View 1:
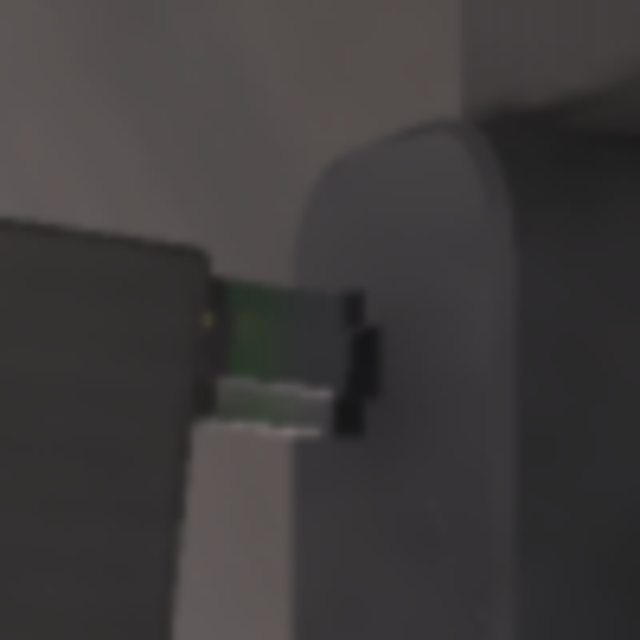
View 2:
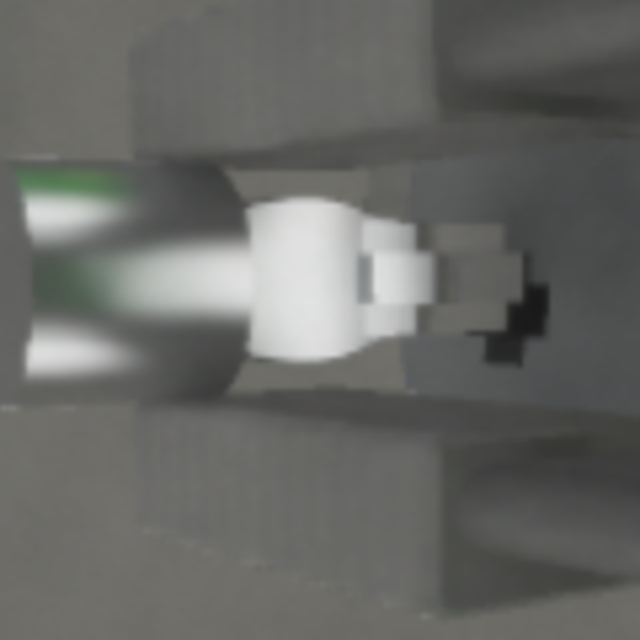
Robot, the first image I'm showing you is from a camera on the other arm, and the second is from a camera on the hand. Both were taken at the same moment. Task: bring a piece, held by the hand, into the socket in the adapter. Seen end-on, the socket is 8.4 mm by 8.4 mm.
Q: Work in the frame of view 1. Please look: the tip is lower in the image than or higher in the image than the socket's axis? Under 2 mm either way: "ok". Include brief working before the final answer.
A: Tip at [327, 366], socket at [348, 364]
Gap along the axis ≈ 2.3 mm
Pushed straight in, it lands at [364, 367]
Its miss has a component of 3.0 px down in the image
Scale that way ≈ 17.57 px/mm
Offset = 3.0 / 17.57 = 0.2 mm
So: ok

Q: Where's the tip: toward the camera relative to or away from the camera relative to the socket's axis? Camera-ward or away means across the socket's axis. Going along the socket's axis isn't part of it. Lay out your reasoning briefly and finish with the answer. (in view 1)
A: View 1: tip at [327, 366], socket at [348, 364]
View 2: tip at [490, 277], socket at [507, 309]
Let g be the gap along the axis, d the offset away from view 1's camera, and s the offset downward in view 1
s ≈ 0.2 mm
In view 1 it looks 1.2 mm out along the axis: 0.91 g + 0.41 d = 1.2
In view 2 it looks -2.2 mm across the axis (down is positive): 1.0 d = -2.2
Solving: g = 2.3 mm, d = -2.2 mm
So: Toward

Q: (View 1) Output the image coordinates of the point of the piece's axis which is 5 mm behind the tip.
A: [241, 355]

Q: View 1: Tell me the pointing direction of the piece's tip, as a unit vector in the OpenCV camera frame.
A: [0.91, 0.12, 0.39]

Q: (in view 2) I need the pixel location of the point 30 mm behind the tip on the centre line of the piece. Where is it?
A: [121, 282]

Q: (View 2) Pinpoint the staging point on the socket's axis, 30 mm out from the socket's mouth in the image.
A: [175, 271]

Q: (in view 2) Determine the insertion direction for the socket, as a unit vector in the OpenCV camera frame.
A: [0.81, 0.10, 0.57]

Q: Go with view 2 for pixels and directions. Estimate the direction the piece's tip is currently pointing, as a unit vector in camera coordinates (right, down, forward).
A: [0.88, -0.01, 0.48]

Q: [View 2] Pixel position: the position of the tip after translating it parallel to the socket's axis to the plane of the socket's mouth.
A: [512, 280]
